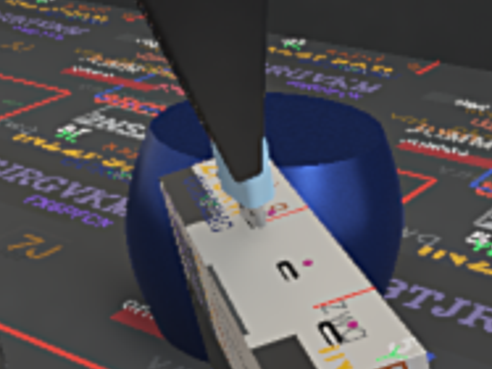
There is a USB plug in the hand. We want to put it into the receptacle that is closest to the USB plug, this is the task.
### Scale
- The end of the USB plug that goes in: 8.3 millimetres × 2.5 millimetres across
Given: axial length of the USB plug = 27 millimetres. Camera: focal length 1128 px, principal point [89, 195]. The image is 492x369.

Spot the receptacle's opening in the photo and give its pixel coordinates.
[253, 219]
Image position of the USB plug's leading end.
[253, 219]
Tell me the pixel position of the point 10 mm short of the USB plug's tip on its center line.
[246, 181]
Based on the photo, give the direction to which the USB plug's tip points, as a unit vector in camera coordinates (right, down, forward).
[0.24, 0.81, 0.54]
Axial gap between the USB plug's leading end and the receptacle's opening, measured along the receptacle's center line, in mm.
1 mm
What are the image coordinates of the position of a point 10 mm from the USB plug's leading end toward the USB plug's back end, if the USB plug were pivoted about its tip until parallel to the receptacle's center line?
[243, 178]
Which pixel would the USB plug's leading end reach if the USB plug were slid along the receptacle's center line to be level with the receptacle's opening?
[254, 223]
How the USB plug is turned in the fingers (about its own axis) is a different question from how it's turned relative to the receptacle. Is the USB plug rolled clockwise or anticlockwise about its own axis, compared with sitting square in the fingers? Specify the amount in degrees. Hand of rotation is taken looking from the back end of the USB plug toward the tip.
Unclear from this view: somewhere between 0° and 32° anticlockwise. I'd look again from closer, or from another side.
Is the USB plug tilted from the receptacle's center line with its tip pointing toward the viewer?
no
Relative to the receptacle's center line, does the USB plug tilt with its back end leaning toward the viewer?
yes
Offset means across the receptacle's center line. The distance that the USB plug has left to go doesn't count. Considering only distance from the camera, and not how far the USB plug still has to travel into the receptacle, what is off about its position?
It is too close to the camera
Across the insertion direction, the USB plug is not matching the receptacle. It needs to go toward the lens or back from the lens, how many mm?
Back from the lens, 2 mm.
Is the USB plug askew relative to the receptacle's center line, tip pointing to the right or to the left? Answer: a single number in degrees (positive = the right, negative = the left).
-3
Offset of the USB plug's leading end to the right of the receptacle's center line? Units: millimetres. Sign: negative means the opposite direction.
0
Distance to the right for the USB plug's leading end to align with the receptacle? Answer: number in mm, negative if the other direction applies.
0
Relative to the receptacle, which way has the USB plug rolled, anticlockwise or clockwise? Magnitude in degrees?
Unclear from this view: somewhere between 14° anticlockwise and 46° anticlockwise. A closer look or another angle would help.
